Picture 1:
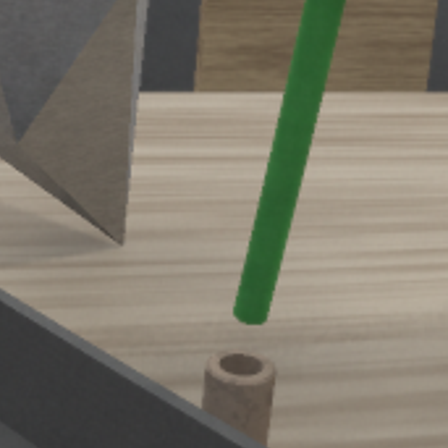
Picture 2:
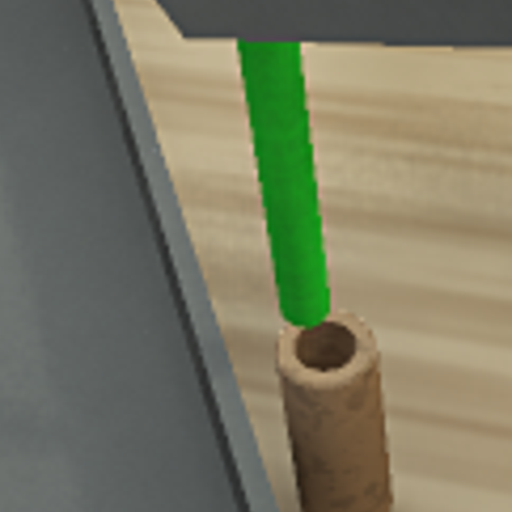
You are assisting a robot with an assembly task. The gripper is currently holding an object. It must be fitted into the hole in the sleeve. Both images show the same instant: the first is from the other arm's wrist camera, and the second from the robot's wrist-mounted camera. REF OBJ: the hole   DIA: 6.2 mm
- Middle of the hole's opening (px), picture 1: [241, 364]
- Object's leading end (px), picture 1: [250, 314]
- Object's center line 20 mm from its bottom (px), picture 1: [281, 186]
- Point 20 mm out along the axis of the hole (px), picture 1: [255, 232]
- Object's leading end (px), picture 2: [305, 305]
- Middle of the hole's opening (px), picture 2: [325, 346]
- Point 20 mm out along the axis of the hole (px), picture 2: [306, 207]
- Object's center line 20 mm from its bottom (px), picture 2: [288, 187]
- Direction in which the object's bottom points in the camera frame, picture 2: [0.22, 0.53, 0.82]
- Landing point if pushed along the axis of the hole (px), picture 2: [314, 366]
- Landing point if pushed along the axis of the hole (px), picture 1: [243, 374]

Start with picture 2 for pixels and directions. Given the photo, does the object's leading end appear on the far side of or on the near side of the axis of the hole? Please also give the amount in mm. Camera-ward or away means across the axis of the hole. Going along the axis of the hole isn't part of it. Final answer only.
Near side, 2 mm

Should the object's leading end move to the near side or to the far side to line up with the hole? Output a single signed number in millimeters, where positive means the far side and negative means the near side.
2

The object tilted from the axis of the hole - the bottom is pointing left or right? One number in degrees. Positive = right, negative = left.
0

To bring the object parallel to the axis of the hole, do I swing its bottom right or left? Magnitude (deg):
0°

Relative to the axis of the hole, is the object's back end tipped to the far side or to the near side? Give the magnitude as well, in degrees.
Near side, 10°

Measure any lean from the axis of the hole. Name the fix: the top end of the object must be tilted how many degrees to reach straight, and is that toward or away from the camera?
10 degrees away from the camera

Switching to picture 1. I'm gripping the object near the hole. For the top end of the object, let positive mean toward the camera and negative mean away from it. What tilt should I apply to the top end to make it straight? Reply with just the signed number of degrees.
-7

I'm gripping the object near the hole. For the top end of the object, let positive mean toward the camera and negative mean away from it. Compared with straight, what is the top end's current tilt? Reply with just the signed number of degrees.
7

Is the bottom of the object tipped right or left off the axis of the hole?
Left

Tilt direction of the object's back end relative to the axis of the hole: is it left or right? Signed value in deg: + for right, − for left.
6
